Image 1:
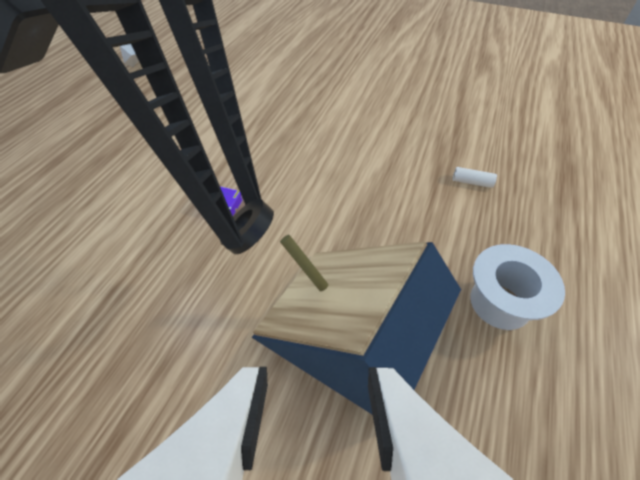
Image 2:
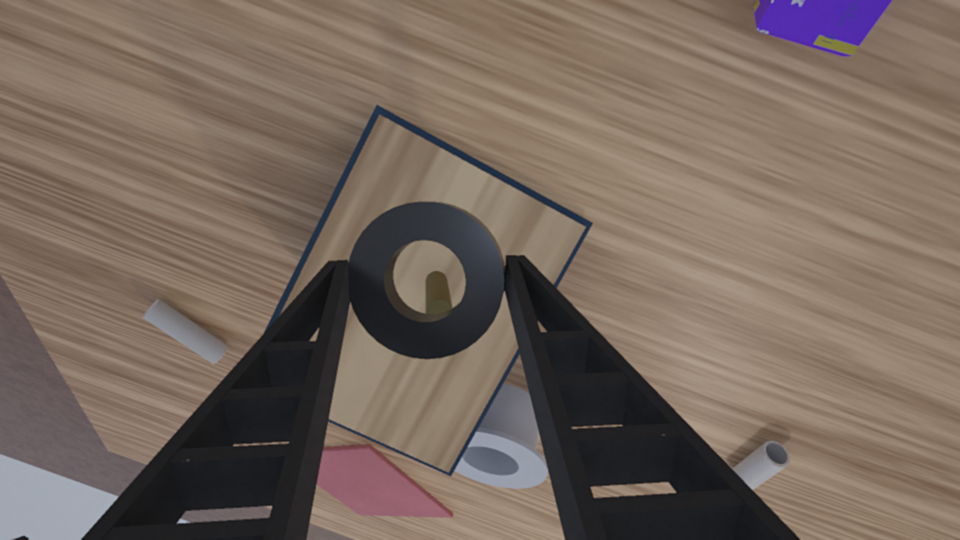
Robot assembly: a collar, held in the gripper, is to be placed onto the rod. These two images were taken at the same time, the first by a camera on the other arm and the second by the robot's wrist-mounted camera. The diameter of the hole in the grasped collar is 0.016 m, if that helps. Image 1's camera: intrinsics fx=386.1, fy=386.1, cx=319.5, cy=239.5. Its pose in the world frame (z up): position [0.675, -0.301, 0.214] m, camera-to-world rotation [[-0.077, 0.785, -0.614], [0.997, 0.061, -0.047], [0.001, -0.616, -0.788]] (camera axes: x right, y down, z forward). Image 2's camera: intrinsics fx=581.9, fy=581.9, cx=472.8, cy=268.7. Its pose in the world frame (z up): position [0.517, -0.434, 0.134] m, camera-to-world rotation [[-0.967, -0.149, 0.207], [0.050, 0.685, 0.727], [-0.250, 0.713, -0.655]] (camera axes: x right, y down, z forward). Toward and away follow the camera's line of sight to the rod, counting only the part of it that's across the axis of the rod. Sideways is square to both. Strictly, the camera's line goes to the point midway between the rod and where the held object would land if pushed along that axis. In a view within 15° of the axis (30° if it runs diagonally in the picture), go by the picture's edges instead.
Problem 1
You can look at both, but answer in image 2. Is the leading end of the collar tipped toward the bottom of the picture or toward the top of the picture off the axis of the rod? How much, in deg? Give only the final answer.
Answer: down, 4°
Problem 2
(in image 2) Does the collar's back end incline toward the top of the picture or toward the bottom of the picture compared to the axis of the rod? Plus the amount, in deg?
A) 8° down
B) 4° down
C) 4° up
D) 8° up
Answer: C
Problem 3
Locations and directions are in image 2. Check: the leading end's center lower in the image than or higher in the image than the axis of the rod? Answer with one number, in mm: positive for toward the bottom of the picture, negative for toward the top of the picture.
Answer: -11.4
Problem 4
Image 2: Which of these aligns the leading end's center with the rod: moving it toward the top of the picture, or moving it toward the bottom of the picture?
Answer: down
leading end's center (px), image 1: [252, 231]
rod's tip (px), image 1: [284, 238]
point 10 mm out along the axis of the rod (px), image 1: [273, 224]
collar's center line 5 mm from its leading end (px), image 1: [245, 225]
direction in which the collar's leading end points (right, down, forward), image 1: [0.63, 0.61, 0.48]
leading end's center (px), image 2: [431, 276]
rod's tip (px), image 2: [439, 313]
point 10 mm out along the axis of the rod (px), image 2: [440, 325]
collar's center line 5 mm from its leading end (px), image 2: [427, 279]
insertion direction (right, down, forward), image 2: [-0.08, -0.18, 0.98]
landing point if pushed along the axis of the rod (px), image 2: [430, 265]
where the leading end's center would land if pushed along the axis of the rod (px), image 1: [267, 248]
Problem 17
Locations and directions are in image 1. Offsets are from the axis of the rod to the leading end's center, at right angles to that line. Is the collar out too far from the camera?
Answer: Yes
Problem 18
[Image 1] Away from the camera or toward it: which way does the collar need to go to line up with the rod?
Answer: toward
